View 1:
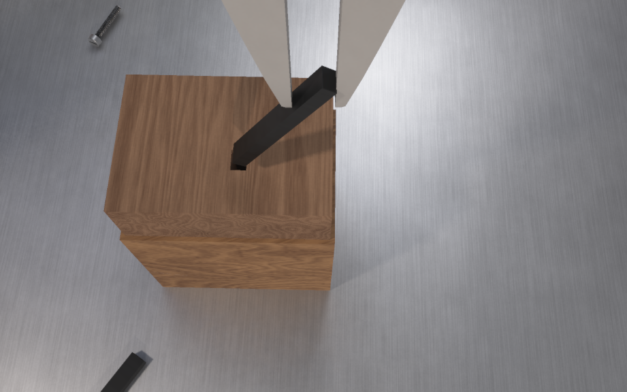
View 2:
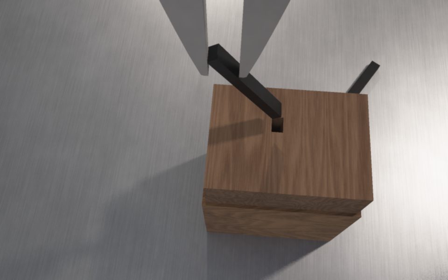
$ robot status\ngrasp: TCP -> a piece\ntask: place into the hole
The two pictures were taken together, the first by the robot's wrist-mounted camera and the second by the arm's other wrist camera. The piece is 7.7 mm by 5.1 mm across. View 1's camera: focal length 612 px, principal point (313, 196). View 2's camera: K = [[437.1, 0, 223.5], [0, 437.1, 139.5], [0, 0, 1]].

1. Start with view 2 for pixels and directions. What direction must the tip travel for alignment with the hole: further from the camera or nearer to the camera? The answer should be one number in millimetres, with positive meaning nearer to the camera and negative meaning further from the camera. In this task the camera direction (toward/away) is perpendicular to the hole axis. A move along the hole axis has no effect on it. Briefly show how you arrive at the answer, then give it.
View 2: tip at (277, 111), hole at (277, 124)
View 1: tip at (239, 155), hole at (238, 159)
Let g be the gap along the axis, d the offset away from view 2's camera, and s the offset to the right in view 2
s ≈ -2.0 mm
In view 2 it looks 6.5 mm out along the axis: 0.43 g + 0.9 d + 0.01 s = 6.5
In view 1 it looks 1.6 mm out along the axis: 0.45 g - 0.79 d + 0.42 s = 1.6
Solving: g = 9.9 mm, d = 2.5 mm
Final answer: 2.5
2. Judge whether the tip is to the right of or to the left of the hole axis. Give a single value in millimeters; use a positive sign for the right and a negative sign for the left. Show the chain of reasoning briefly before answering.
Tip at (277, 111), hole at (277, 124)
Gap along the axis ≈ 9.8 mm
Pushed straight in, it lands at (274, 119)
Its miss has a component of 3.7 px to the left
Scale that way ≈ 1.92 px/mm
Offset = 3.7 / 1.92 = 1.9 mm
Final answer: -1.9
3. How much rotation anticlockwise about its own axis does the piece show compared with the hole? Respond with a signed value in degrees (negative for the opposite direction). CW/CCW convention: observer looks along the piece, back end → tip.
1
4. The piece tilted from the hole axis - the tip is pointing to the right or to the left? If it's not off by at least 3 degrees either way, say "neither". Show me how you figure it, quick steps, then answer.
Tip at (277, 111)
50 mm back along its center line: (223, 63)
If it were straight, that would be at (291, 55)
The difference has a component of 64.3 px to the left
At about 2.44 px/mm, that's 64.3 / 2.44 = 26.4 mm
Its back end leans asin(26.4 / 50) = 32° that way, so its tip points to the right
Final answer: right
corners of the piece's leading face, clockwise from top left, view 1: (233, 144), (246, 147), (245, 166), (232, 163)
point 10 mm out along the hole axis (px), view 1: (235, 147)
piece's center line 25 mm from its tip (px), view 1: (272, 126)
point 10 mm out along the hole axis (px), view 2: (279, 116)
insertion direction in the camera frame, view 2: [0.00, 0.38, 0.92]
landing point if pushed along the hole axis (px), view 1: (242, 166)
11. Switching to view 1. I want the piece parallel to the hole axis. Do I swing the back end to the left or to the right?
left
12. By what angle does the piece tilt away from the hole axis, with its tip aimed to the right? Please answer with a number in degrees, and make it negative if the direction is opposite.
-31
